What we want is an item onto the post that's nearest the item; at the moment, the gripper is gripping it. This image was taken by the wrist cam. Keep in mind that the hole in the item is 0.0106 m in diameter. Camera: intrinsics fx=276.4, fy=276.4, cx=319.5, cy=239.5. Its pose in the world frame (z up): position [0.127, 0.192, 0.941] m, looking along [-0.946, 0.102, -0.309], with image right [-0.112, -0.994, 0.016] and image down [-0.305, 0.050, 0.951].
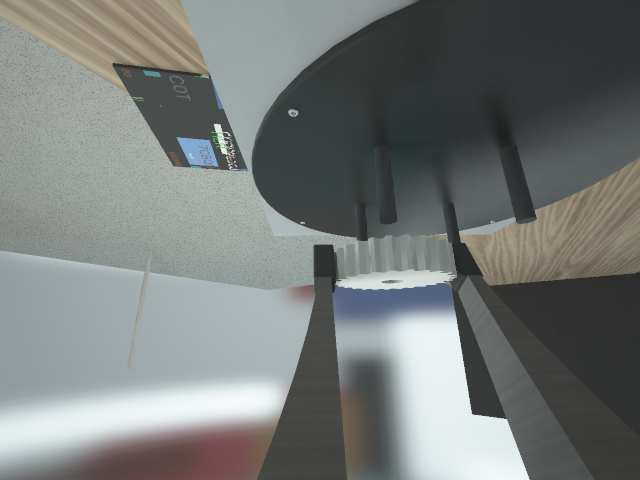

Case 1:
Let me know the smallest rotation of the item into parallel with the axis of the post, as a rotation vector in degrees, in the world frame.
[0, 0, 0]
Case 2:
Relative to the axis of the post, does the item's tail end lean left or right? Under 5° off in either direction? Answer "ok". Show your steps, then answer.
Leading end at (390, 252)
10 mm back along its center line: (391, 273)
If it were straight, that would be at (391, 273)
The difference has a component of 0.0 px left
At about 2.15 px/mm, that's 0.0 / 2.15 = 0.0 mm
Its tail end leans asin(0.0 / 10) = 0° that way
Answer: ok
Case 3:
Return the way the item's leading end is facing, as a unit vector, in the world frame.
[0.00, 0.00, -1.00]
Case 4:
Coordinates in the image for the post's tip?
(388, 221)
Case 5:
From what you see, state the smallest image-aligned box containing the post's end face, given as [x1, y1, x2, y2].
[380, 218, 397, 224]
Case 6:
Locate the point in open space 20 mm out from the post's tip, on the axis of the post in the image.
(392, 259)
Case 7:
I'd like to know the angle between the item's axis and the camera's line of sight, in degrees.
75°
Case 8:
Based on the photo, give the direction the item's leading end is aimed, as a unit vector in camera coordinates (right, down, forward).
[-0.02, -0.95, 0.31]
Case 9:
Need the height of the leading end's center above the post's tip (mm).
16.5 mm
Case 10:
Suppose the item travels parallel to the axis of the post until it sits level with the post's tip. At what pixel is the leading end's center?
(386, 221)
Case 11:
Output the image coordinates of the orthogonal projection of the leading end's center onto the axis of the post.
(391, 252)
